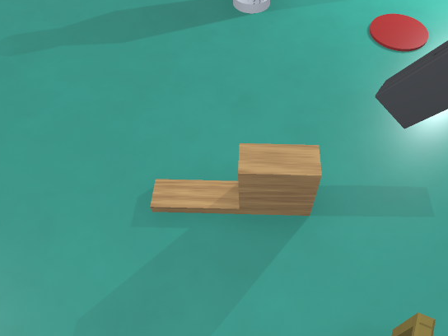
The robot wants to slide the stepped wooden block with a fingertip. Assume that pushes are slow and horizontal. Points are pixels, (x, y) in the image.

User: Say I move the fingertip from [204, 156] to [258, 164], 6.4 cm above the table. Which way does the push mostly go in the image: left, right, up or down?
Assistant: right

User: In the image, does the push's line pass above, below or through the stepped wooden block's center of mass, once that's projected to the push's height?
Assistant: Through it

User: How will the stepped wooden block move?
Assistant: It slides along with almost no turn.
